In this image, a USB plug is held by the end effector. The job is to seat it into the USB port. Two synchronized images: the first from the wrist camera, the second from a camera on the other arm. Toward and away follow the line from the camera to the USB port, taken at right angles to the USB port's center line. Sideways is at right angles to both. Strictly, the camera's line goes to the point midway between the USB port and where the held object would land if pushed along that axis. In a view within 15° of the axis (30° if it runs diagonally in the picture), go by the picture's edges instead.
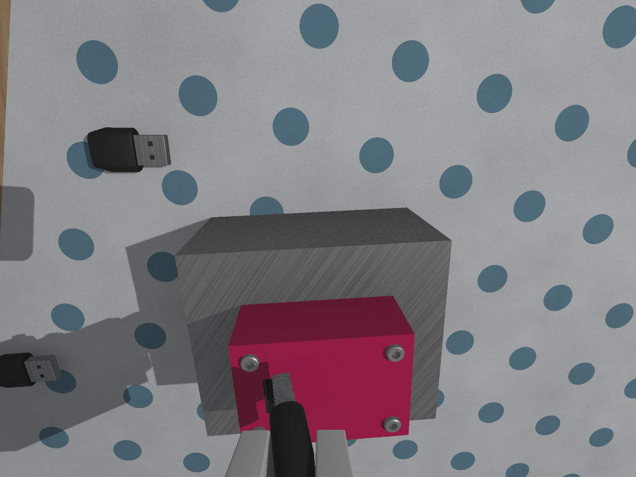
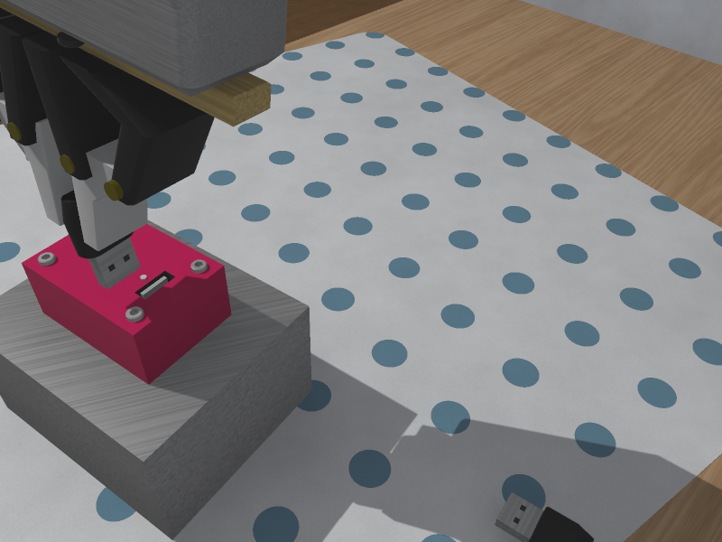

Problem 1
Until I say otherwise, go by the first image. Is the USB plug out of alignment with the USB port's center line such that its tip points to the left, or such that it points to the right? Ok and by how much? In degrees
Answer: Left, 9 degrees
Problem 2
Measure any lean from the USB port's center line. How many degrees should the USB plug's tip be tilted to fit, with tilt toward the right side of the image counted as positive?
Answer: 9°
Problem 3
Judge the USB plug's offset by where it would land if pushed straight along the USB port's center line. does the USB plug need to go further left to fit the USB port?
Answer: yes
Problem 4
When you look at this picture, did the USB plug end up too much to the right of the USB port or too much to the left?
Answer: right
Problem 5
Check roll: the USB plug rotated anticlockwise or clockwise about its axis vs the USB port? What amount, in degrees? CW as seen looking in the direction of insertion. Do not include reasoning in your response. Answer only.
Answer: 0 degrees
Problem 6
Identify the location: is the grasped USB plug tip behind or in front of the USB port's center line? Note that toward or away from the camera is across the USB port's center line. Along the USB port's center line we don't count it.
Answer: In front
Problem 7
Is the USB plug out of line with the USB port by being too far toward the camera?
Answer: Yes
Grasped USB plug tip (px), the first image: (282, 391)
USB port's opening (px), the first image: (272, 396)
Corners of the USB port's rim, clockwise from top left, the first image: (262, 379), (279, 378), (282, 412), (266, 413)
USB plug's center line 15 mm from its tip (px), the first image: (289, 440)
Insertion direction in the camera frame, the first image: [-0.06, -0.31, 0.95]
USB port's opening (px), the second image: (155, 284)
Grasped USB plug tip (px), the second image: (120, 276)
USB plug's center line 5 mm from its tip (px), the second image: (115, 262)
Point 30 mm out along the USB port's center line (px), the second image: (135, 206)
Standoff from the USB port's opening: 8 mm
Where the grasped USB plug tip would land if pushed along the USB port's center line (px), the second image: (126, 294)
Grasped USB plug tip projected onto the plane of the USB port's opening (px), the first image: (283, 372)
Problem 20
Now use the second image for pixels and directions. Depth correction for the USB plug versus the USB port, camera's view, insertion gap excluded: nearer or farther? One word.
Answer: farther
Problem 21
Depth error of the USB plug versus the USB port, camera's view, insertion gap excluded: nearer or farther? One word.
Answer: nearer
